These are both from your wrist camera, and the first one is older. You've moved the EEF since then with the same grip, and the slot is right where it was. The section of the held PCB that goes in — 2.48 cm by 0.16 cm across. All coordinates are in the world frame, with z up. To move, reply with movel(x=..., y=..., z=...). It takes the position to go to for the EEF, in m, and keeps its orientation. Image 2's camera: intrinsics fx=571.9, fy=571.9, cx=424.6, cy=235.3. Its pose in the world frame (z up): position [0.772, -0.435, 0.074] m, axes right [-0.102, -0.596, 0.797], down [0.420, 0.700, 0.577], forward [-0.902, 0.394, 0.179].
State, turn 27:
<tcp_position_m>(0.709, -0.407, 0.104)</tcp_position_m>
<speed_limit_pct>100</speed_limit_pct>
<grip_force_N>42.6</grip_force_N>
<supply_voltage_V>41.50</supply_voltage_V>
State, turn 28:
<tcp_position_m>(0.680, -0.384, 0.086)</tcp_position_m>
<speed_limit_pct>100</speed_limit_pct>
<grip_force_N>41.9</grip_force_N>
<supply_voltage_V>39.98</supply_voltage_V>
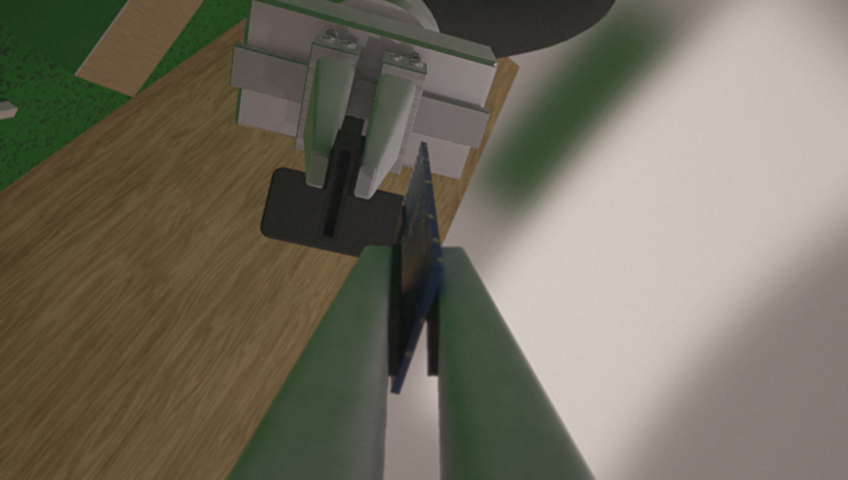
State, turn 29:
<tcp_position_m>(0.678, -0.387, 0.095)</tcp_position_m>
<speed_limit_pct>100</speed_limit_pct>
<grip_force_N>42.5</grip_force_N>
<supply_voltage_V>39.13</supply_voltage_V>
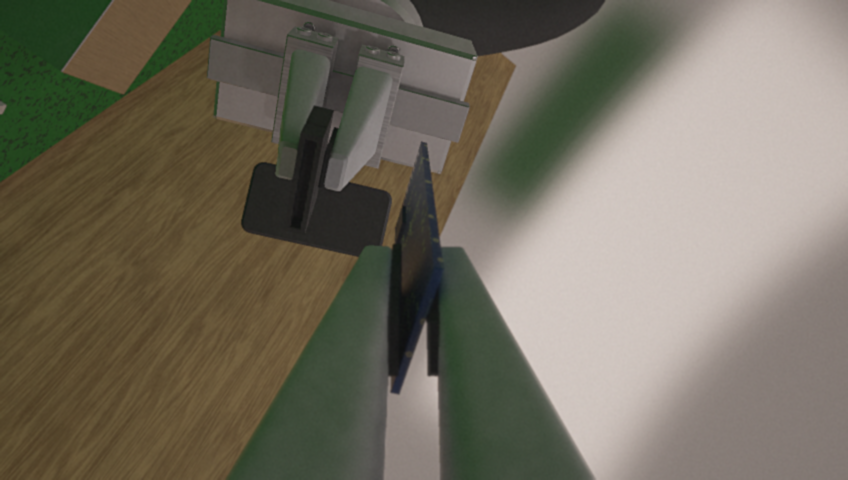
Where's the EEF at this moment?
(0.678, -0.387, 0.095)
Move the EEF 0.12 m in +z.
movel(x=0.678, y=-0.387, z=0.215)
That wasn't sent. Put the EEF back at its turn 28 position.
movel(x=0.680, y=-0.384, z=0.086)
